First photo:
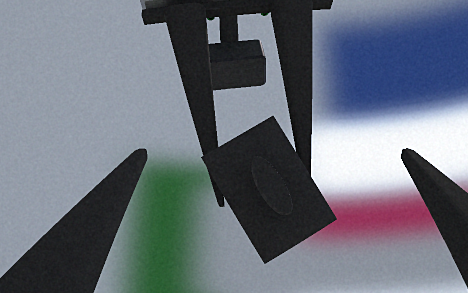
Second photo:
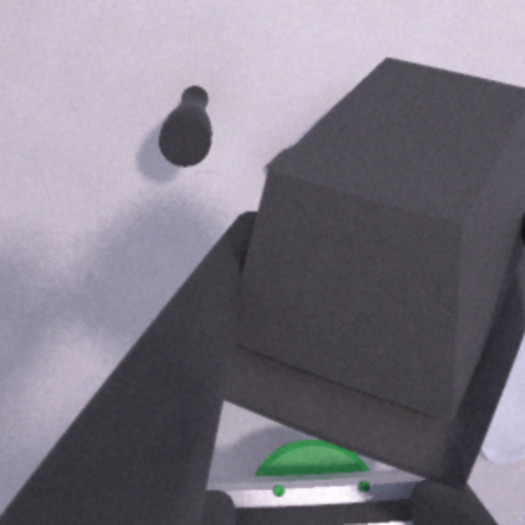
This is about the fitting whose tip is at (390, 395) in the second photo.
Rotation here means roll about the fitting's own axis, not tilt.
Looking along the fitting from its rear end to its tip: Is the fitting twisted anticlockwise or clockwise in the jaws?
Clockwise
